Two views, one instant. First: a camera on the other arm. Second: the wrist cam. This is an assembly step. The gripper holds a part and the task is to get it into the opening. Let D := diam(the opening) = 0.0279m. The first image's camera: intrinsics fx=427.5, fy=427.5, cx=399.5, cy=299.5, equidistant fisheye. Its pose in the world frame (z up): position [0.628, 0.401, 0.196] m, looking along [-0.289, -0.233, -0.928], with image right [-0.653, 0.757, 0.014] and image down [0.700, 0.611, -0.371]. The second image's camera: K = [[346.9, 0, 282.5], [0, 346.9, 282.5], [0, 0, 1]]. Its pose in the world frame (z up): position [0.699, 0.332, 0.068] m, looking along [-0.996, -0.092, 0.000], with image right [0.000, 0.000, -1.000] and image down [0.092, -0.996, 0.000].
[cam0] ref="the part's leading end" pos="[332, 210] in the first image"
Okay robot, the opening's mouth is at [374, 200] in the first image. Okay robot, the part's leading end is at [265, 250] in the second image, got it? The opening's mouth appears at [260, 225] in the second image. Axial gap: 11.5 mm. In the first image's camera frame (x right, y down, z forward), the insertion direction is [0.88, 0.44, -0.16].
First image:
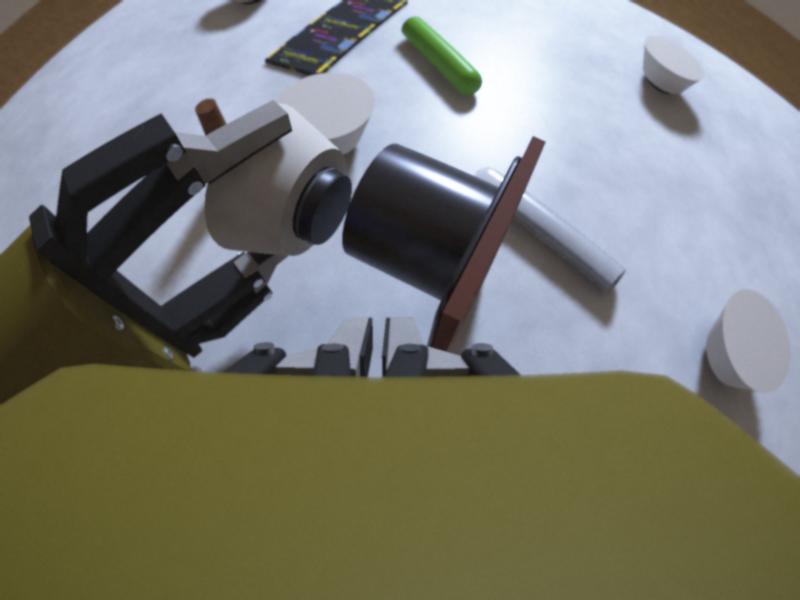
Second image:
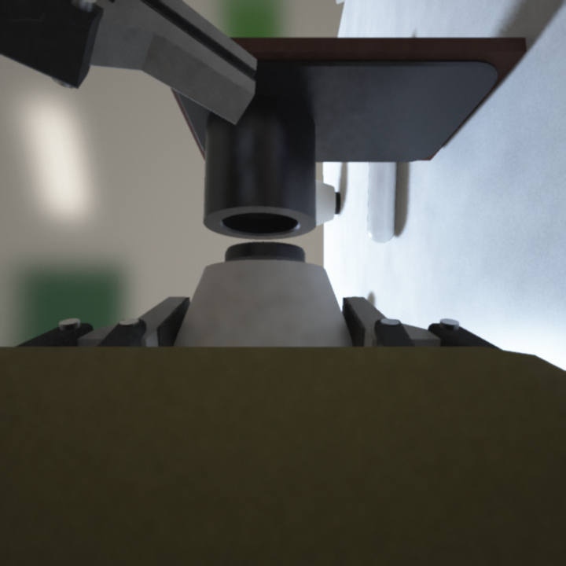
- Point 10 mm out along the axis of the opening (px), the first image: [349, 189]
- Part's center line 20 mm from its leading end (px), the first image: [286, 190]
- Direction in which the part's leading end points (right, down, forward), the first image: [0.88, 0.44, -0.16]
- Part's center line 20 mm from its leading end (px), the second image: [265, 310]
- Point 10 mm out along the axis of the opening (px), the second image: [260, 252]
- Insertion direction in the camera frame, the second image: [0.00, -0.99, 0.13]
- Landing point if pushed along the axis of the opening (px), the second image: [265, 217]
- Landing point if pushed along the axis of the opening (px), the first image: [361, 224]

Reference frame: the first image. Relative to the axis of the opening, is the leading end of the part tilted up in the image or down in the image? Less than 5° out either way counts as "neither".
neither

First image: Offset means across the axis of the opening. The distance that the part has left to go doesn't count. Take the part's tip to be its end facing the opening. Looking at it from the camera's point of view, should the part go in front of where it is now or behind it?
behind

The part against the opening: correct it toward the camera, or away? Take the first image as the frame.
away

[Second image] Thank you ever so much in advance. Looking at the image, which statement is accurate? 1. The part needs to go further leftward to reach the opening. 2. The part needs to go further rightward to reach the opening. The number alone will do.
1

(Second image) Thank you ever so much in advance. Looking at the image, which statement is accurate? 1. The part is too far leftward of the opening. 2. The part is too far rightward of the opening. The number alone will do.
2
